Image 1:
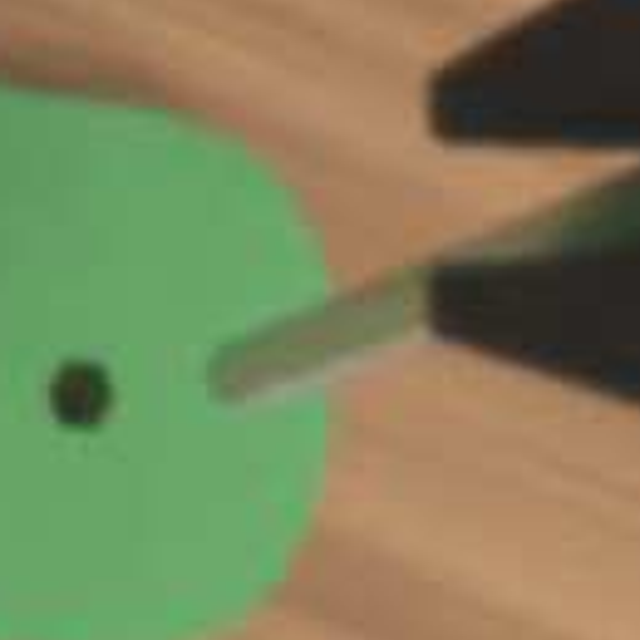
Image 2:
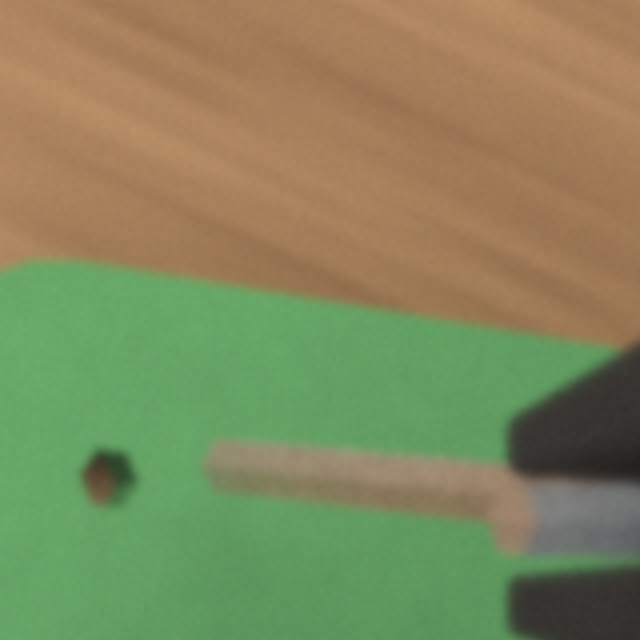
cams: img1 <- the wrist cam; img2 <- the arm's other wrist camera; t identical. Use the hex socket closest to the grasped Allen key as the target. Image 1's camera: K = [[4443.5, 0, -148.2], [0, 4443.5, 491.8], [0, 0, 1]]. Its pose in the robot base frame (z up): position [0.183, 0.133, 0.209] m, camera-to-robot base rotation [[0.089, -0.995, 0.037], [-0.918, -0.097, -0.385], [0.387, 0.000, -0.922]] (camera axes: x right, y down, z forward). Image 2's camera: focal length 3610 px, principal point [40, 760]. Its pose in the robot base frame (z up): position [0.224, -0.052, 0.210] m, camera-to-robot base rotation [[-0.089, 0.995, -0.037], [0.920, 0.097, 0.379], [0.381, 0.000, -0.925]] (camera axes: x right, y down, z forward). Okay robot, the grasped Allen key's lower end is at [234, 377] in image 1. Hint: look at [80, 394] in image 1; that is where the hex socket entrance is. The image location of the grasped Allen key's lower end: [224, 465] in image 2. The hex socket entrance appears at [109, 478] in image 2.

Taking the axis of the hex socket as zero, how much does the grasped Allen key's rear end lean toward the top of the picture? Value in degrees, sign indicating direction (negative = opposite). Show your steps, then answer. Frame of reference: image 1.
Tip at [234, 377]
30 mm back along its center line: [497, 270]
If it were straight, that would be at [571, 360]
The difference has a component of 93.7 px toward the top of the picture
At about 24.19 px/mm, that's 93.7 / 24.19 = 3.9 mm
Its rear end leans asin(3.9 / 30) = 7° that way, so its tip points toward the bottom of the picture
Final answer: 7
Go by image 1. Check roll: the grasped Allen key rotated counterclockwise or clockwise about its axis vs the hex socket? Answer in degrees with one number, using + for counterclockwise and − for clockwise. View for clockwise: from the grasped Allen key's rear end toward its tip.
6
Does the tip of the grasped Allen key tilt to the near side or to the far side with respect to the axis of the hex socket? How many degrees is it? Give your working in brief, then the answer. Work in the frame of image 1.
If it were straight, the grasped Allen key would be seen about 28° from end-on
It's seen about 23° from end-on
Its rear end leans 28 - 23 = 5° to the near side, so its tip points to the far side
Final answer: far side, 5°
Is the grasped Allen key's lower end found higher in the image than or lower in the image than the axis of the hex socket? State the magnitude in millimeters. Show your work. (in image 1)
Tip at [234, 377], hex socket at [80, 394]
Gap along the axis ≈ 16.8 mm
Pushed straight in, it lands at [81, 385]
Its miss has a component of 9.5 px toward the top of the picture
Scale that way ≈ 19.55 px/mm
Offset = 9.5 / 19.55 = 0.5 mm
Final answer: higher, 0.5 mm
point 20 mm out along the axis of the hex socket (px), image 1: [265, 386]
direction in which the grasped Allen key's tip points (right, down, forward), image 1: [-0.28, 0.12, 0.95]
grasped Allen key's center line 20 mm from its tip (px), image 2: [422, 485]
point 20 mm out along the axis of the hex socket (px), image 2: [249, 453]
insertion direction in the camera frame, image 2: [-0.38, 0.00, 0.92]
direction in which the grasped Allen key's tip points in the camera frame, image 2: [-0.48, -0.12, 0.87]
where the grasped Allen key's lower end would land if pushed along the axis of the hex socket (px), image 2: [109, 486]
